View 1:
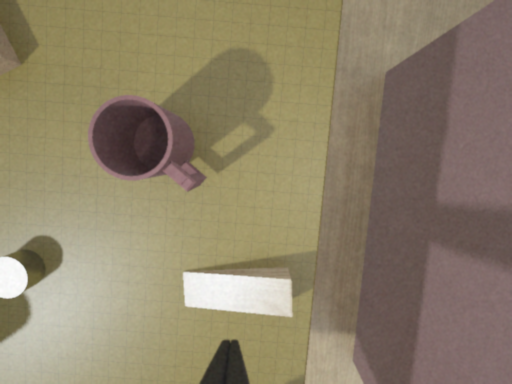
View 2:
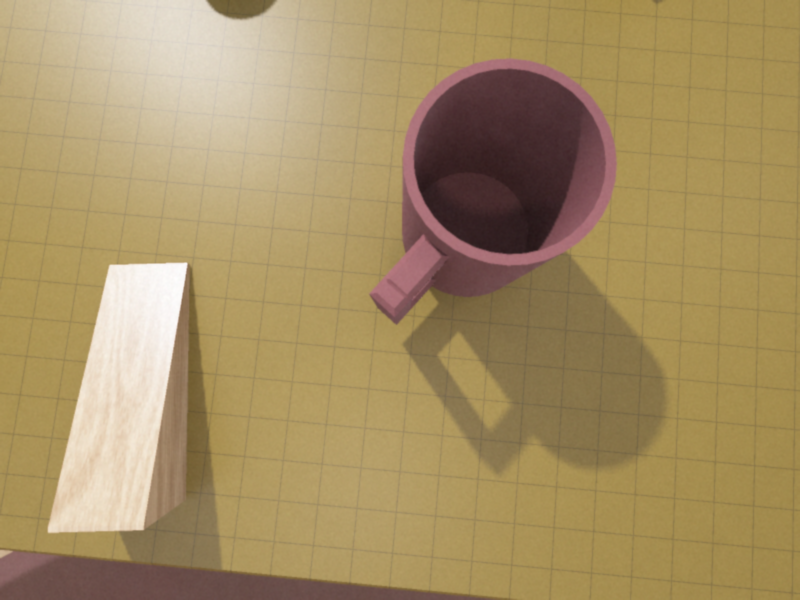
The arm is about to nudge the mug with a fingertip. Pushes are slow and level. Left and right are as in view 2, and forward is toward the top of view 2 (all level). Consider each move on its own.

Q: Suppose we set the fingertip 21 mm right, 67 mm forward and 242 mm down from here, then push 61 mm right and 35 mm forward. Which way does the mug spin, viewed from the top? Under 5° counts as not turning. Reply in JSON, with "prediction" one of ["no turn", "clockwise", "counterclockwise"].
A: {"prediction": "clockwise"}

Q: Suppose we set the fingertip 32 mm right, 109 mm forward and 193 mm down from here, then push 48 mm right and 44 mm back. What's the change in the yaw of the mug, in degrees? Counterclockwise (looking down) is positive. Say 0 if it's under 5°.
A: 33

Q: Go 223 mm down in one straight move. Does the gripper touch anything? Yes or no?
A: No
